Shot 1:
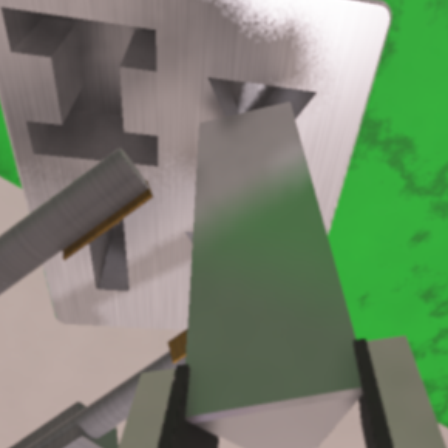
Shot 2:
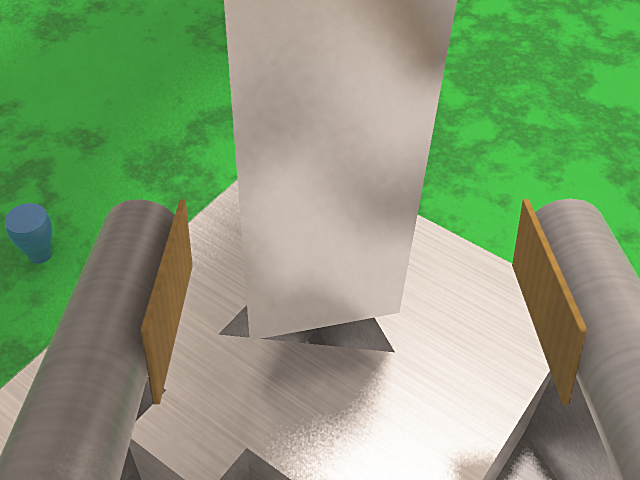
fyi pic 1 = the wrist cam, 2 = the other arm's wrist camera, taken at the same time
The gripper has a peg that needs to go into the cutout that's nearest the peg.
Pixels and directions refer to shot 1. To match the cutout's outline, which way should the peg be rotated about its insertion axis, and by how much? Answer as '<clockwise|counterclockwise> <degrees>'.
clockwise 20
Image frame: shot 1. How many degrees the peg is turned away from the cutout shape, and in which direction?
20° counterclockwise
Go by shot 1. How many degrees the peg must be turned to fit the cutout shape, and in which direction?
20° clockwise
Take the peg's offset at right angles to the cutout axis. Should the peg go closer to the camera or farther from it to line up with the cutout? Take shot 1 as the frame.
Closer
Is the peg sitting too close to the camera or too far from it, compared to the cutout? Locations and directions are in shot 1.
Too far
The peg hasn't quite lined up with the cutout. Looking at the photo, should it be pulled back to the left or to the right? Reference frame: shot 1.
It should be pulled back to the right.
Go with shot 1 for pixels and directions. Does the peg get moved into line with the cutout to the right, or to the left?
right
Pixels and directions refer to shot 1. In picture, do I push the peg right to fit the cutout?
Yes
